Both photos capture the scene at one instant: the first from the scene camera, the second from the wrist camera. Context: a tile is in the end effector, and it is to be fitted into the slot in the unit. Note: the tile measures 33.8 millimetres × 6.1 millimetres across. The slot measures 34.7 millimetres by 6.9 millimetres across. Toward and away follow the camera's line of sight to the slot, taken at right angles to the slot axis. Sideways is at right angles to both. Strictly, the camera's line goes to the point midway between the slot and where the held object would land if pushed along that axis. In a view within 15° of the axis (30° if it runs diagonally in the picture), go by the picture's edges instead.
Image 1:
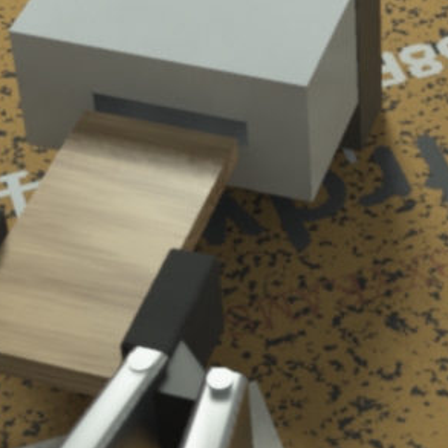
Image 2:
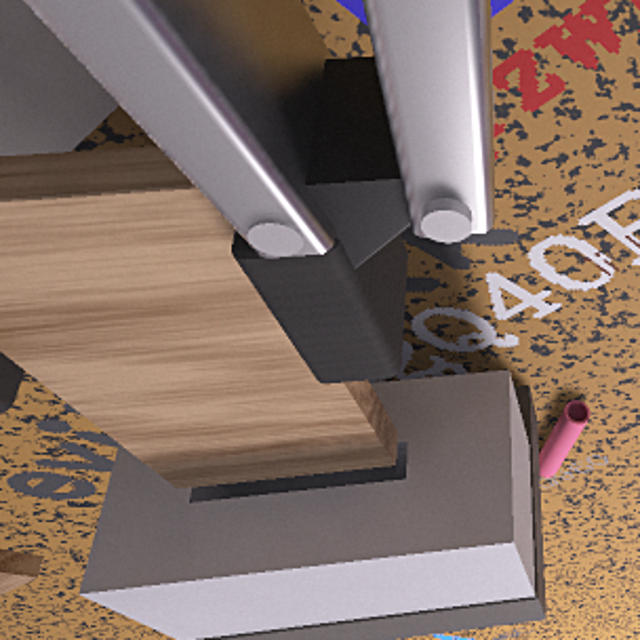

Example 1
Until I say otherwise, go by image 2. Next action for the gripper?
It's lined up and straight, so slide it straight in.
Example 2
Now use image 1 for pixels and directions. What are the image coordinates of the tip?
[161, 134]
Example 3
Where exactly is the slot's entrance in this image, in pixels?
[170, 119]
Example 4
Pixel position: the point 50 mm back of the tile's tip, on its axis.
[64, 306]
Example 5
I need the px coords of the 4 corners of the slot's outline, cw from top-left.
[92, 92], [246, 122], [248, 146], [95, 116]
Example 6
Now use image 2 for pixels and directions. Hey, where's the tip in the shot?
[291, 460]
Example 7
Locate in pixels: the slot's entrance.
[301, 471]
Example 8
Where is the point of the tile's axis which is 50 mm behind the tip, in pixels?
[127, 277]
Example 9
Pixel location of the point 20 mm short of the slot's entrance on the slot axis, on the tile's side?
[254, 417]
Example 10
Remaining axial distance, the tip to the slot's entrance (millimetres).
5 mm
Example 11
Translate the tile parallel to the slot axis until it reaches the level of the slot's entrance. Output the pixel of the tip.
[301, 471]
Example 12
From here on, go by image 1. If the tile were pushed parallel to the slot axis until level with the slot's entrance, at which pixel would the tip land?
[170, 119]
